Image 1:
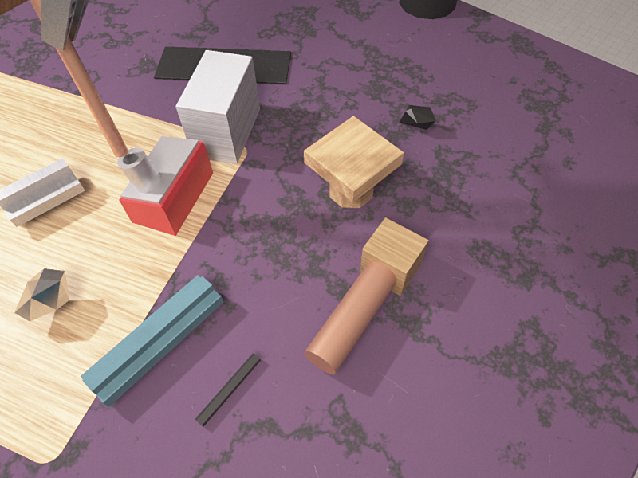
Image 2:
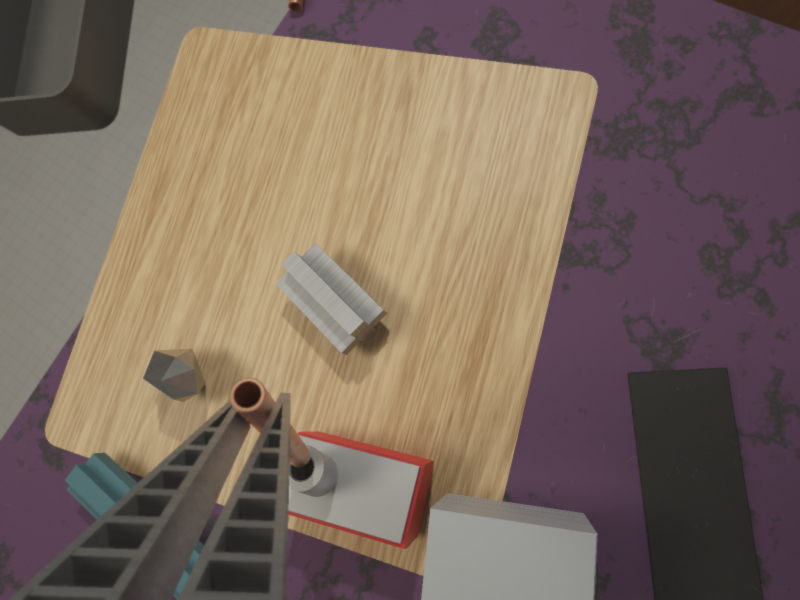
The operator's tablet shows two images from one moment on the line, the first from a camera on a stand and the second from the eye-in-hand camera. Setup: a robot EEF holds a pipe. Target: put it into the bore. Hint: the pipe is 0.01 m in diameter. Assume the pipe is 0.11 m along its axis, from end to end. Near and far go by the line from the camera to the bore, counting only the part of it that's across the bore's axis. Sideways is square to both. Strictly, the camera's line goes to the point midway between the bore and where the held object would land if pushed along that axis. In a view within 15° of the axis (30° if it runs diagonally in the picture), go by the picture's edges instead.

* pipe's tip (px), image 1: (121, 153)
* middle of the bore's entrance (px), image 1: (130, 158)
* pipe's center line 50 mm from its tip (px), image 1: (87, 89)
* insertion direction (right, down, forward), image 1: [0.21, 0.58, 0.79]
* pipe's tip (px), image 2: (299, 455)
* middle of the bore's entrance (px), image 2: (301, 467)
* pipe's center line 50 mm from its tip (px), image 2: (281, 434)
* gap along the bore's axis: 5.1 mm
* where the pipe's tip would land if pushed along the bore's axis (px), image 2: (302, 457)
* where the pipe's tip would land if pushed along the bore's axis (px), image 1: (125, 158)
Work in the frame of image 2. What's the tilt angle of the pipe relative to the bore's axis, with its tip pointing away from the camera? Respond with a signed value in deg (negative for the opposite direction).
9
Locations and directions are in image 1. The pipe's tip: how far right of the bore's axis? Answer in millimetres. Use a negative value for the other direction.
-3.2
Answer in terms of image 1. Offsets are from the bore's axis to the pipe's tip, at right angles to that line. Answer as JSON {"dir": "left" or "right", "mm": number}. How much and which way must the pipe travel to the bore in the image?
{"dir": "right", "mm": 3.2}
